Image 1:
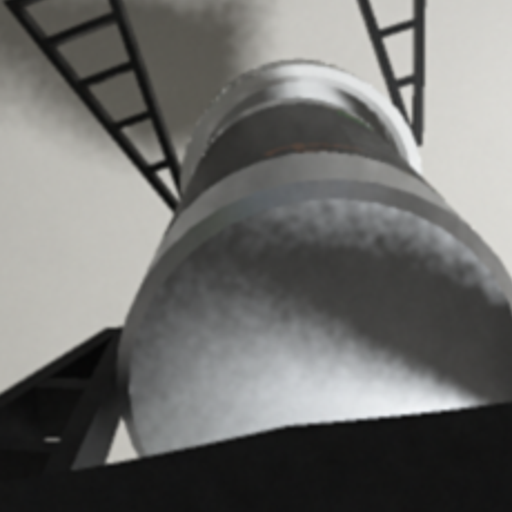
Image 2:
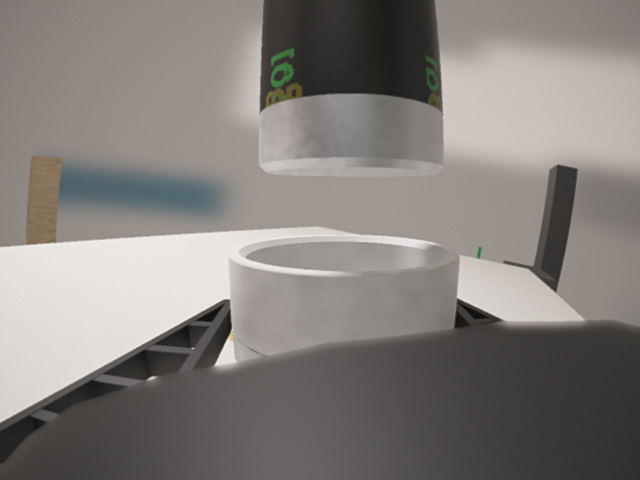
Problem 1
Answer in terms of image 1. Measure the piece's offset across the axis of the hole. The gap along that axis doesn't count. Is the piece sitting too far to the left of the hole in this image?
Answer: Yes

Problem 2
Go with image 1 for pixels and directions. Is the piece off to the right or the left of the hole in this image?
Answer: The left
